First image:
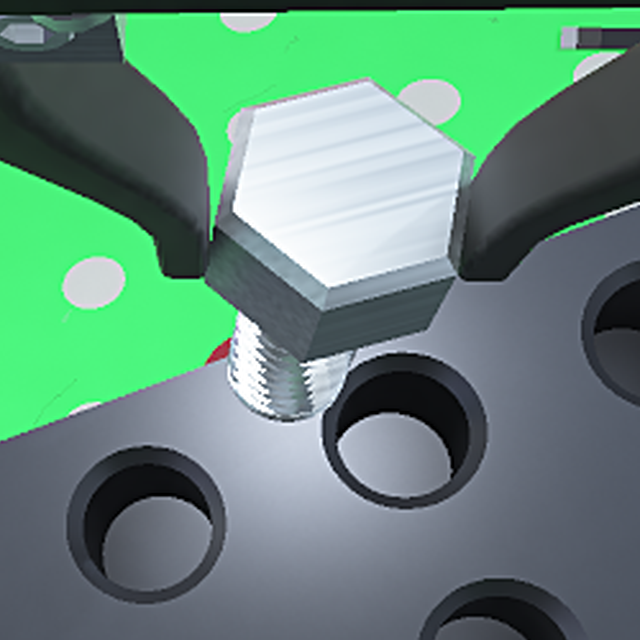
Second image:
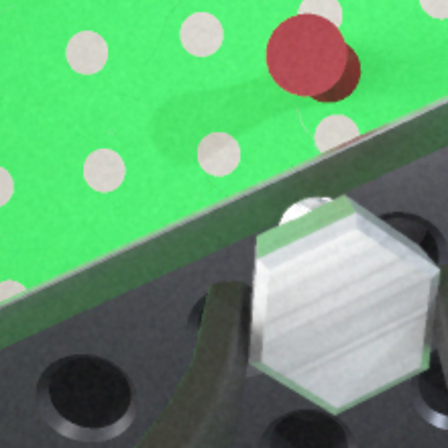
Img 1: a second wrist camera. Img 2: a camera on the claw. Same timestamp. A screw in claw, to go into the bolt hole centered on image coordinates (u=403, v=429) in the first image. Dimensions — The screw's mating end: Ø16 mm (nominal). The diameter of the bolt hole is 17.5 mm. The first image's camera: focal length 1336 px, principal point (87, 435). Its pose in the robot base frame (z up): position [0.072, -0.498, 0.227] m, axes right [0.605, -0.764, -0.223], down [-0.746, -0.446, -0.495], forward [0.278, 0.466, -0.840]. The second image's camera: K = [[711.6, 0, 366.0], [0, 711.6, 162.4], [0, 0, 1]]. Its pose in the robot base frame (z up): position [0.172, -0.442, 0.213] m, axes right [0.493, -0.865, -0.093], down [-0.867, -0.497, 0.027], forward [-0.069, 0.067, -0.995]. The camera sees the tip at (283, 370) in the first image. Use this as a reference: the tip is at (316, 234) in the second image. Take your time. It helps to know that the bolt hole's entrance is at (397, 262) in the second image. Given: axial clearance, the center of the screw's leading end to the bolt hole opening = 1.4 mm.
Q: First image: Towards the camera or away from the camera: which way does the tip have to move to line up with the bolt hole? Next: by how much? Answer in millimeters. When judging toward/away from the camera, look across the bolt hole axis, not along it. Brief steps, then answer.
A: The first image: tip at (283, 370), bolt hole at (403, 429)
The second image: tip at (316, 234), bolt hole at (397, 262)
Let g be the gap along the axis, d the offset away from the first image's camera, and s the offset to the right in the first image
s ≈ -16.7 mm
In the first image it looks 2.9 mm out along the axis: 0.28 g + 0.95 d + 0.16 s = 2.9
In the second image it looks -7.8 mm out along the axis: 0.41 g - 0.89 d + 0.21 s = -7.8
Solving: g = 1.4 mm, d = 5.5 mm
So: 5.5 mm towards
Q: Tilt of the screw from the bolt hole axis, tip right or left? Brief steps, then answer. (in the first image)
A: Tip at (283, 370)
30 mm back along its center line: (321, 261)
If it were straight, that would be at (283, 289)
The difference has a component of 32.8 px right
At about 8.91 px/mm, that's 32.8 / 8.91 = 3.7 mm
Its back end leans asin(3.7 / 30) = 7° that way, so its tip points left
So: left
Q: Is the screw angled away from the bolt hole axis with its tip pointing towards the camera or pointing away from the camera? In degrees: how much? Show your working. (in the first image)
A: Tip at (283, 370)
30 mm back along its center line: (321, 261)
If it were straight, that would be at (283, 289)
The difference has a component of 33.8 px away from the camera
At about 8.29 px/mm, that's 33.8 / 8.29 = 4.1 mm
Its back end leans asin(4.1 / 30) = 8° that way, so its tip points towards the camera
So: 8 degrees towards
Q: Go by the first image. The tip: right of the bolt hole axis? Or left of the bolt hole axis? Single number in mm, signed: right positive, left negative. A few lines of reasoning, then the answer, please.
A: Tip at (283, 370), bolt hole at (403, 429)
Gap along the axis ≈ 1.4 mm
Pushed straight in, it lands at (283, 373)
Its miss has a component of 126.6 px left
Scale that way ≈ 7.6 px/mm
Offset = 126.6 / 7.6 = 16.7 mm
So: -16.7
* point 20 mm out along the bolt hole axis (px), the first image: (418, 385)
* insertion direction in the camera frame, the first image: [0.14, 0.26, 0.96]
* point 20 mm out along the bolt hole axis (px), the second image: (404, 308)
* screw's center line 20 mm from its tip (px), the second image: (326, 263)
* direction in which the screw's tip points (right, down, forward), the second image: [-0.16, -0.15, 0.98]
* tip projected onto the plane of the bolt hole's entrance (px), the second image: (316, 231)
